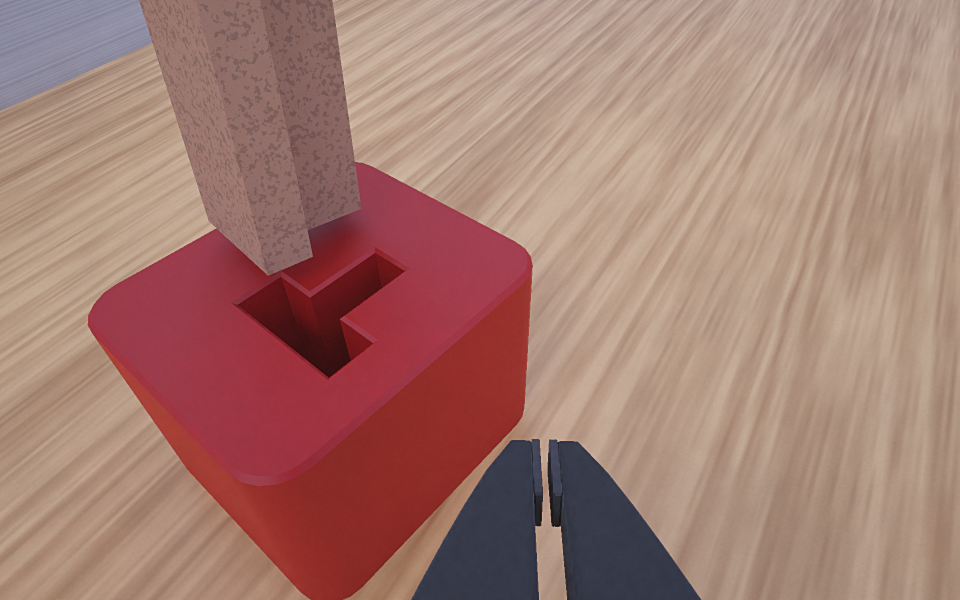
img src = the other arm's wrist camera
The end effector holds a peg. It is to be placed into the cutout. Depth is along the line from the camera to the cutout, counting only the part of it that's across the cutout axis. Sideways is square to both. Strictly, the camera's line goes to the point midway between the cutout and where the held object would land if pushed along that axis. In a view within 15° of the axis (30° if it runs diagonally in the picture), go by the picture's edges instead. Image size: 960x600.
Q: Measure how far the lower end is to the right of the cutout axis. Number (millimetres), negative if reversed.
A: -5.2
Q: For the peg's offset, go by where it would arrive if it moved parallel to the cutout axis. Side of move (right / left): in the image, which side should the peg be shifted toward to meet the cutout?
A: Right
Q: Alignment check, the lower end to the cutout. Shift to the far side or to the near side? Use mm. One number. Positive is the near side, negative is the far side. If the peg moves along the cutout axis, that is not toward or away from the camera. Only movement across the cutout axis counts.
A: +25.5
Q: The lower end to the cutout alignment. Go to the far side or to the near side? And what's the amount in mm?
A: 25.5 mm to the near side
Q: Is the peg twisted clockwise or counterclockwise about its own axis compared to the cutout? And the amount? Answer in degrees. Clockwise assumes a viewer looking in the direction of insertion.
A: 7 degrees clockwise
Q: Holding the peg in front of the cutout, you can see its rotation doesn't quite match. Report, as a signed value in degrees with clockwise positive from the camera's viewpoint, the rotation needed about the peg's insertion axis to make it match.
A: -7 degrees
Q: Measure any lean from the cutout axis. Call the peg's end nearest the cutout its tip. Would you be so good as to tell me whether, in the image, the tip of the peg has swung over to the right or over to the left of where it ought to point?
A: It has swung 3° over to the left.
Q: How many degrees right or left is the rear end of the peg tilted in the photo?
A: 3° right.
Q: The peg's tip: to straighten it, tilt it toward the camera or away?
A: Away, by 7°.
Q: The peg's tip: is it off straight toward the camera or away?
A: Toward, by 7°.
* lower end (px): (297, 223)
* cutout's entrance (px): (337, 295)
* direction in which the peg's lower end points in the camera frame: [0.01, 0.79, 0.62]
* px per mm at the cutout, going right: 4.0
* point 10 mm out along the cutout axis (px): (330, 266)
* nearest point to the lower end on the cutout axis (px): (333, 278)
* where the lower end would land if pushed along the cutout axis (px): (301, 240)
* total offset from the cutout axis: 26.0 mm
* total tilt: 8 degrees
